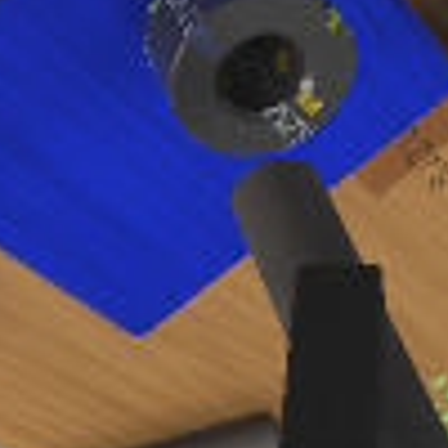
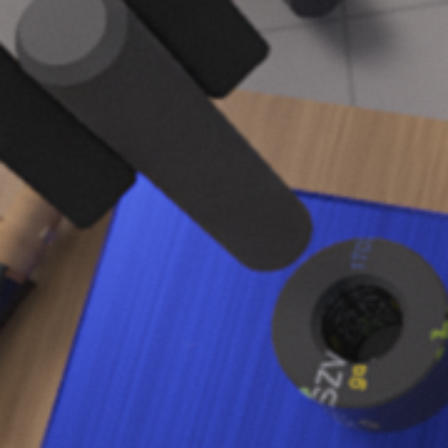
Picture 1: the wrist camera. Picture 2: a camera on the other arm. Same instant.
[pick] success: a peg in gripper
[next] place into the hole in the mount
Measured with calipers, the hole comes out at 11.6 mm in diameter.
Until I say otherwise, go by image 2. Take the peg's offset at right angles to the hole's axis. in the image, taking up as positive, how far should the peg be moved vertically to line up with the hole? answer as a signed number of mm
-3.7 mm
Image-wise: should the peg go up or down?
Down
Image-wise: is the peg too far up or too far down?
Too far up
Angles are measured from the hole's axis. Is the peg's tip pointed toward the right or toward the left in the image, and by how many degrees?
Toward the right, 2.5°
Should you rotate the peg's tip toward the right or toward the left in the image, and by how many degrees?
Toward the left, 2.5°
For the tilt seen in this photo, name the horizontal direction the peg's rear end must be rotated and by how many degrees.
Right, 2.5°
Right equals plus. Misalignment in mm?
-4.6 mm
